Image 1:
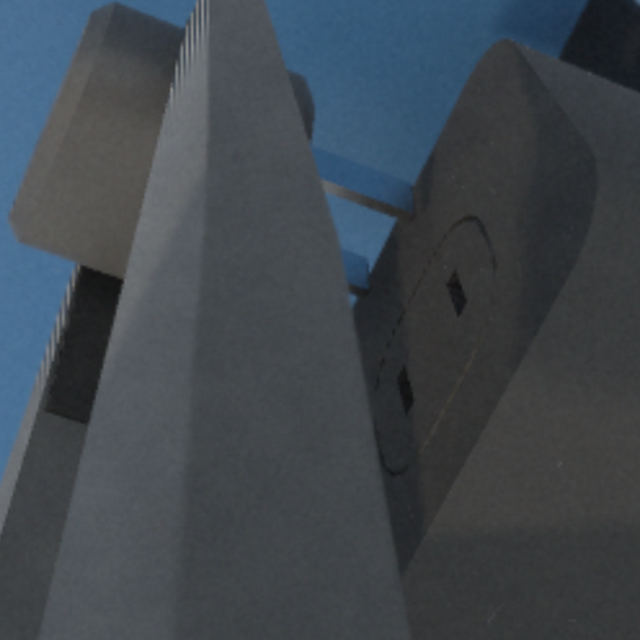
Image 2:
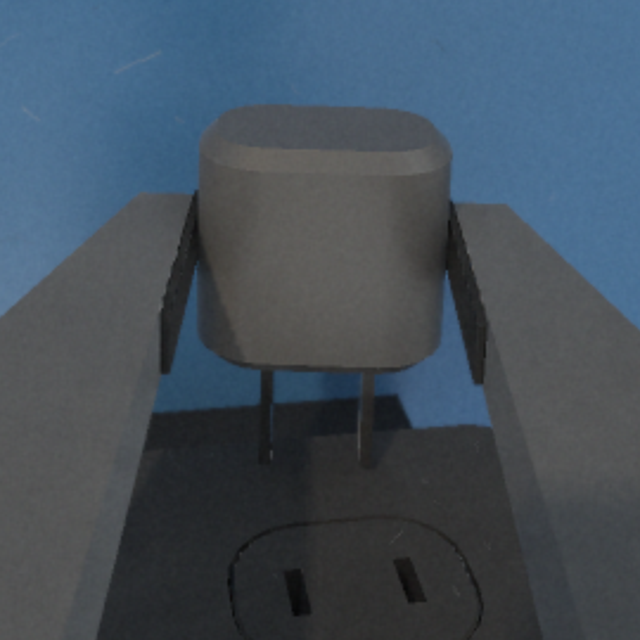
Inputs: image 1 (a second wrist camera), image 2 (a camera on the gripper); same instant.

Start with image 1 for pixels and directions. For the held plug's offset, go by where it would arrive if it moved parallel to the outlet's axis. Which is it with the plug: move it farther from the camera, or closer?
Move it closer to the camera, 20.2 mm.
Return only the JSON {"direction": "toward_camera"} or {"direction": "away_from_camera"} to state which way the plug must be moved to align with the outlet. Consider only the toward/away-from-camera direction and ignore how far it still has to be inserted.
{"direction": "toward_camera"}
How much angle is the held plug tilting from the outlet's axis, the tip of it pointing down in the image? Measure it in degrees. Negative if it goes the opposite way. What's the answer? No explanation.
0
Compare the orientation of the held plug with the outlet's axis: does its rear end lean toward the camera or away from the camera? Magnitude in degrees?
0 degrees
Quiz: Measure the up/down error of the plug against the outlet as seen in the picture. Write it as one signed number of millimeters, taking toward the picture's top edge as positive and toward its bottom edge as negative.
+9.0 mm
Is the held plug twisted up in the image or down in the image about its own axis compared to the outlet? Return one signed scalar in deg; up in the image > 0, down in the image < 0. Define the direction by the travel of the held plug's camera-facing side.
-11
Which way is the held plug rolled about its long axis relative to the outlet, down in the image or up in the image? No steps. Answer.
Down
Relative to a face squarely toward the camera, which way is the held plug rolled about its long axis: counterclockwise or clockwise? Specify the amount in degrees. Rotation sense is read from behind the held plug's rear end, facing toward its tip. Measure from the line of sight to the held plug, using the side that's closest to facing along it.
Clockwise, 34 degrees
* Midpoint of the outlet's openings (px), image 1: (430, 341)
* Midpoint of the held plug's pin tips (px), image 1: (390, 242)
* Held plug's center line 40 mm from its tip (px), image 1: (84, 128)
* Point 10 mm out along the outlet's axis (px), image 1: (346, 311)
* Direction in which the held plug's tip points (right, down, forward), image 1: [0.91, 0.37, 0.19]
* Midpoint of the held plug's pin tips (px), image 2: (314, 453)
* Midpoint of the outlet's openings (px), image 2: (353, 585)
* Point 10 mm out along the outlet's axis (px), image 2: (357, 505)
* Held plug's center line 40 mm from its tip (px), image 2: (324, 160)
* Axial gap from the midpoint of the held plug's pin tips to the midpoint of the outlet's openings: 1.3 mm
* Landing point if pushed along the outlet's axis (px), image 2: (314, 462)
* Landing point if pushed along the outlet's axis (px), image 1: (399, 245)
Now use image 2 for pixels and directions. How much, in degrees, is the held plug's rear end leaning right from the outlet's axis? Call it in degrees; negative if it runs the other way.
0
